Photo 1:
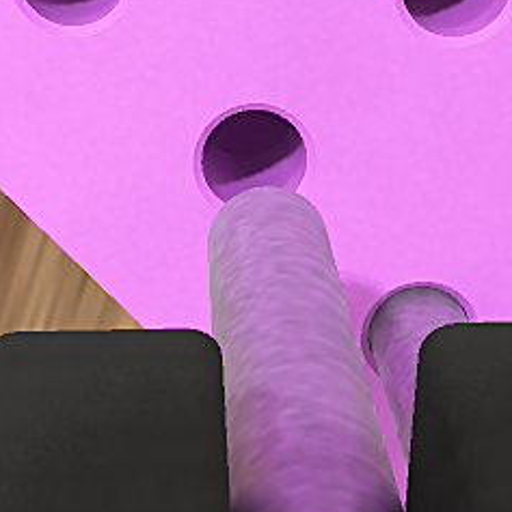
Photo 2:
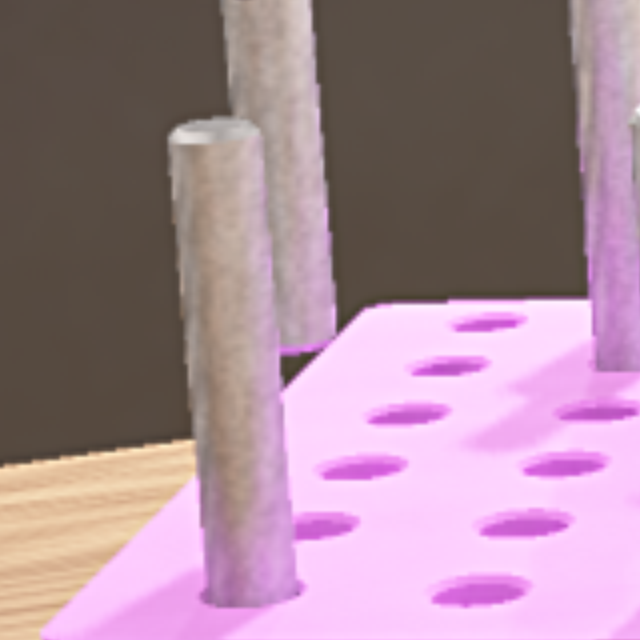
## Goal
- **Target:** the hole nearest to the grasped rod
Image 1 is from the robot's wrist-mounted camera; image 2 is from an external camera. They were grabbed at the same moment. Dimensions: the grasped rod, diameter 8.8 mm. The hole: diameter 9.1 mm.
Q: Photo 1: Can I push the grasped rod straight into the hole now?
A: Yes. It's lined up and straight, so slide it straight in.
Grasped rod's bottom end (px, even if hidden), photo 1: (266, 239)
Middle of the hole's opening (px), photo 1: (254, 163)
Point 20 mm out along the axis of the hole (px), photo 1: (268, 245)
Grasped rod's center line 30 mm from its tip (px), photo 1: (297, 426)
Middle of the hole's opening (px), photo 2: (309, 526)
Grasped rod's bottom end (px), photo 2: (294, 345)
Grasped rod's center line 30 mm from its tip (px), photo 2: (270, 51)
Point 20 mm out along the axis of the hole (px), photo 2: (293, 332)
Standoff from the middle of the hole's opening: 18.7 mm
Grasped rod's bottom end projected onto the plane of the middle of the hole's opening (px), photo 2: (309, 526)
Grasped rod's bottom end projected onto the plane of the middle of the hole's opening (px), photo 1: (254, 163)
